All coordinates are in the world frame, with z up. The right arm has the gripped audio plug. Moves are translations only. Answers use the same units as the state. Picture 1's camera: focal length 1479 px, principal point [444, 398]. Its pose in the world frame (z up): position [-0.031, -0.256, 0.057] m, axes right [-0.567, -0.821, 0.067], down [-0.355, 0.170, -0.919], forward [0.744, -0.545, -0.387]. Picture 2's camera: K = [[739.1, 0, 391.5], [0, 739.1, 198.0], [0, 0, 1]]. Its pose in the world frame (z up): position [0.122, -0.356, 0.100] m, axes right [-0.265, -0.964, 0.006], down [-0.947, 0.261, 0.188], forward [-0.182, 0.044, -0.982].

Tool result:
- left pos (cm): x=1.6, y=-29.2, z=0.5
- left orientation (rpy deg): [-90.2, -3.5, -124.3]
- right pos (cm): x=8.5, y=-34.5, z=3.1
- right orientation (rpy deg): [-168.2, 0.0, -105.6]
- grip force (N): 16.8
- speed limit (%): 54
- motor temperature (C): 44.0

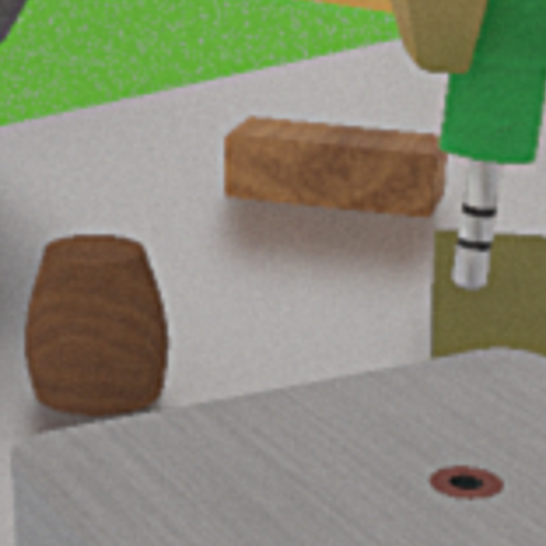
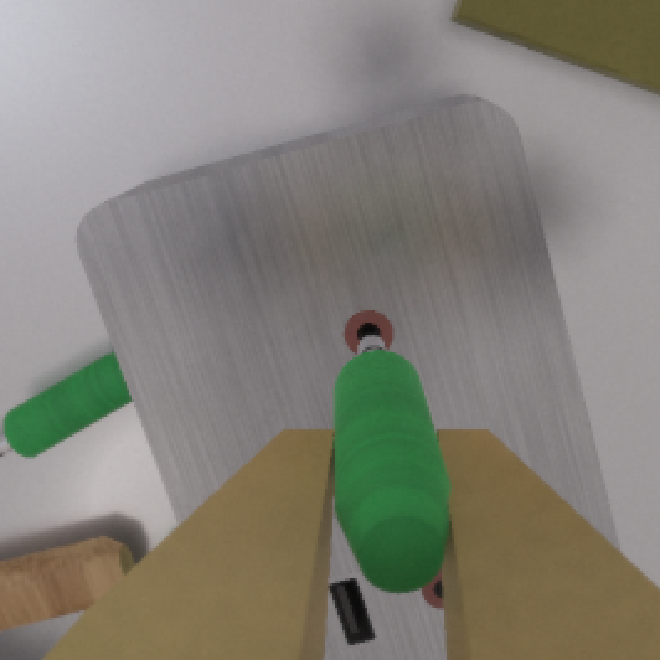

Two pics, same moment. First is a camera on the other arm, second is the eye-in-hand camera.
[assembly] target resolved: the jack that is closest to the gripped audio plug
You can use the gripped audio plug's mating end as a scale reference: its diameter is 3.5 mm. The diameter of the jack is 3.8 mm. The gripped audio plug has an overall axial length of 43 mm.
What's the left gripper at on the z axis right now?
0.5 cm

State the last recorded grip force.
16.8 N

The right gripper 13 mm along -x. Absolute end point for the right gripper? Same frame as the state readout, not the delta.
x=7.2, y=-34.5, z=3.1

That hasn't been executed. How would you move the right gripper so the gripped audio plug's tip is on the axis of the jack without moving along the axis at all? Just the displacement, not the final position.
x=-0.6, y=0.2, z=0.0
